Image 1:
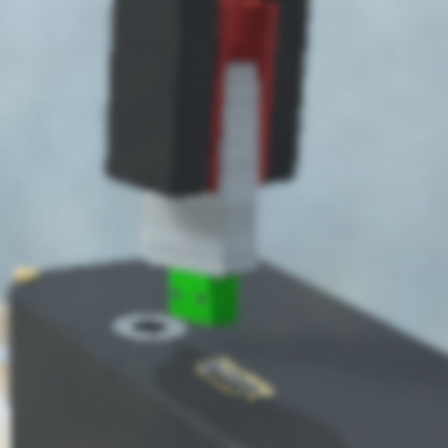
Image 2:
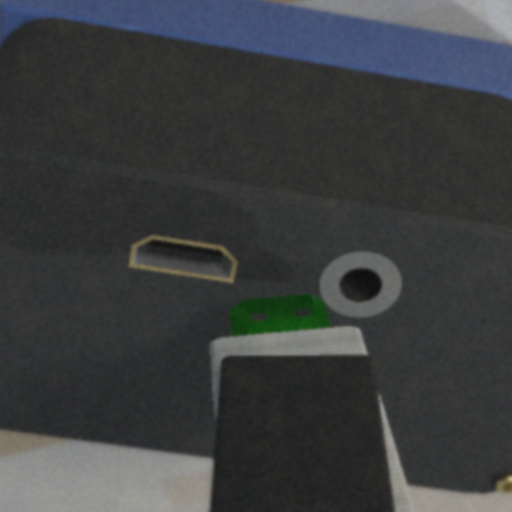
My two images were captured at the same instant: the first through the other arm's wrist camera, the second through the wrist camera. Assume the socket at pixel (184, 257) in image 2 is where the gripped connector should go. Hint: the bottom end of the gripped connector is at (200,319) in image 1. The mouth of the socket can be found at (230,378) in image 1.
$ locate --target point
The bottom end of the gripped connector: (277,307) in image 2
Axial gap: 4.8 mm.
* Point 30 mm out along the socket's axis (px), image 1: (241,192)
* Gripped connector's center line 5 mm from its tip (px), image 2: (281,330)
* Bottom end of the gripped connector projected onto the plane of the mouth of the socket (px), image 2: (277,286)
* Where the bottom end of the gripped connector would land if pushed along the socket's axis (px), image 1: (198,347)

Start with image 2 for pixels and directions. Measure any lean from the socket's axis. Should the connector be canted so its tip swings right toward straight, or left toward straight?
Right

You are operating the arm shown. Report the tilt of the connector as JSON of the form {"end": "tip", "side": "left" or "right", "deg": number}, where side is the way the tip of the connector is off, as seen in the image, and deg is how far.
{"end": "tip", "side": "left", "deg": 7}

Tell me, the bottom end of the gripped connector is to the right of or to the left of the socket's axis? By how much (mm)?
Right, 14.2 mm

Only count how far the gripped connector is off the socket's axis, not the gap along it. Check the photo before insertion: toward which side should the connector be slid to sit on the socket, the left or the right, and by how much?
The left, 14.2 mm

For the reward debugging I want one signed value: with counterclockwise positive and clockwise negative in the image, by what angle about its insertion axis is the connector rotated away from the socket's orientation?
11°

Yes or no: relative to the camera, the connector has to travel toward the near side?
Yes

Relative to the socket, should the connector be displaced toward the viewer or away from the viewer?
Toward the viewer
